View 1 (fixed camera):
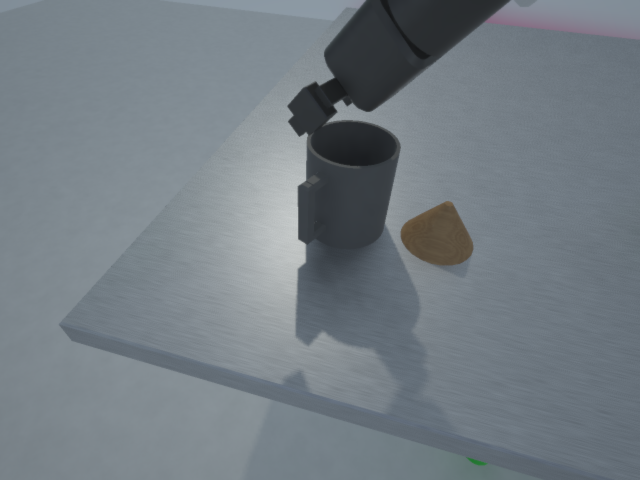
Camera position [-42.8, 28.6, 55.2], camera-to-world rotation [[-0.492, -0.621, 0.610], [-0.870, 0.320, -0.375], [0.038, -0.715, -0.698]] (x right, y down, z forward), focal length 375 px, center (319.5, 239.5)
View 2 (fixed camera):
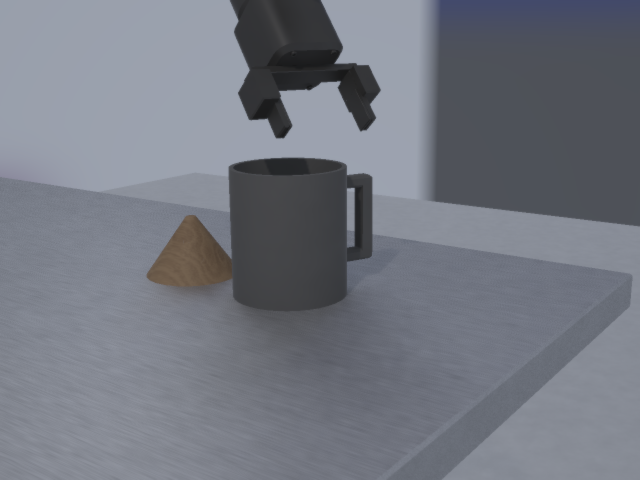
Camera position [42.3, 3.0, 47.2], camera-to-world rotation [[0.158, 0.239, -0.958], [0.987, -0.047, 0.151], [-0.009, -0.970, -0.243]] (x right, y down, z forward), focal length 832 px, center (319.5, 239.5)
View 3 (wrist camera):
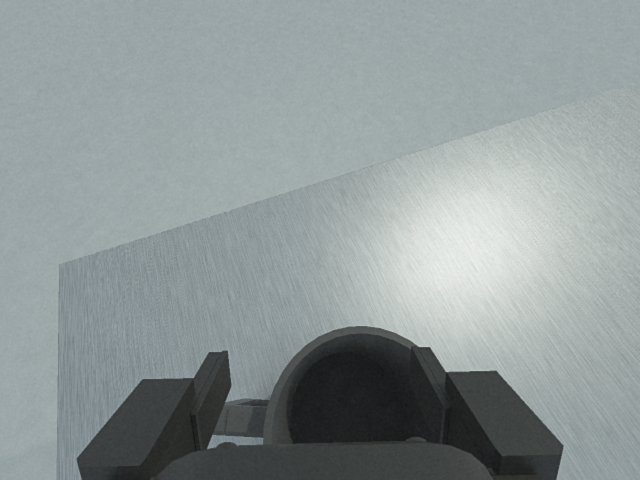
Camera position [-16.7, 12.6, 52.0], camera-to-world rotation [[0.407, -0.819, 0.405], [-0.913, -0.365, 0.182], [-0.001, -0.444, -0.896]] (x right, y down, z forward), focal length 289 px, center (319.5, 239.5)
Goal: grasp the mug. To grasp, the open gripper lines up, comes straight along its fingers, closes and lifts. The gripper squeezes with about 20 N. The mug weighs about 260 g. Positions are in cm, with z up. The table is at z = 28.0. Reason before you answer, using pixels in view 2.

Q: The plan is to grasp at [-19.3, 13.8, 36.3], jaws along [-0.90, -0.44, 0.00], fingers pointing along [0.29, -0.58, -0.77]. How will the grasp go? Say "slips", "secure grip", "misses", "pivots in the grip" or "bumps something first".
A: Open fingertips: [309, 172] and [361, 184]
Their height above the table: 8.3 cm
Way in: clear.
The fingers overlap it by 1.1 cm from their tips.
Width at the pads: 2.2 cm
Once gripped, the pads press on it head-on.
Weight: about 260 g
Center of mass: [296, 239]
The pads can hold that.
Answer: secure grip
